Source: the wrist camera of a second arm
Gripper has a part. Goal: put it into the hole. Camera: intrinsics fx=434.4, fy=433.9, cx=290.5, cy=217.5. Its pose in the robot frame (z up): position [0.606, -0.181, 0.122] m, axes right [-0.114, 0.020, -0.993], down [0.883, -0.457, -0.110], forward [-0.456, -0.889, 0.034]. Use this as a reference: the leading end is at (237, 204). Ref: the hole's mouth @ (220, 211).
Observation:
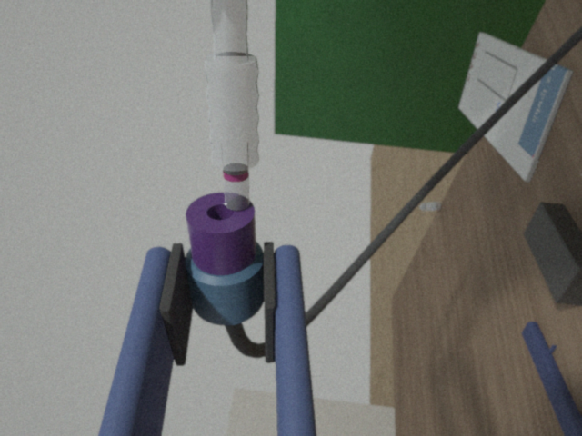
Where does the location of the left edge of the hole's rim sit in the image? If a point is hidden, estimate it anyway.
(207, 212)
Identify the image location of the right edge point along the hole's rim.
(233, 210)
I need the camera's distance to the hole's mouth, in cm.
8.0 cm
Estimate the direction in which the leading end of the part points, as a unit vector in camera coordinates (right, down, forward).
[-0.04, 0.82, 0.57]
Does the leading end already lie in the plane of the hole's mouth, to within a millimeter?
Yes
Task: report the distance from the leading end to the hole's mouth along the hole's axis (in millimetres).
0.3 mm
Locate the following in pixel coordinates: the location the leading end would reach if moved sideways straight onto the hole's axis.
(220, 210)
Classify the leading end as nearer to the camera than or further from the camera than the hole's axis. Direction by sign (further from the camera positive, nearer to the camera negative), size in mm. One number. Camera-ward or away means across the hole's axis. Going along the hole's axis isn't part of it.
1.5
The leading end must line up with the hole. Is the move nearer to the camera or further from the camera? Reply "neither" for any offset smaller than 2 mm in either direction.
neither
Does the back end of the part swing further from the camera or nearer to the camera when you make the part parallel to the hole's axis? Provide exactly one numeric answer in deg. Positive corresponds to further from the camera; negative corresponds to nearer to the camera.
-3.0
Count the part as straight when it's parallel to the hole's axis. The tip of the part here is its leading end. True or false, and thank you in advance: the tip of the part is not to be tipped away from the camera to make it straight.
False
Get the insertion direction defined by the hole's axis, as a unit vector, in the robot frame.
[0.42, -0.91, -0.04]
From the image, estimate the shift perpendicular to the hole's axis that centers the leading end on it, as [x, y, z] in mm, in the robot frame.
[2.1, 0.8, 2.6]
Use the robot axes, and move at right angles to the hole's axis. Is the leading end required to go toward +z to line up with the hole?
Yes
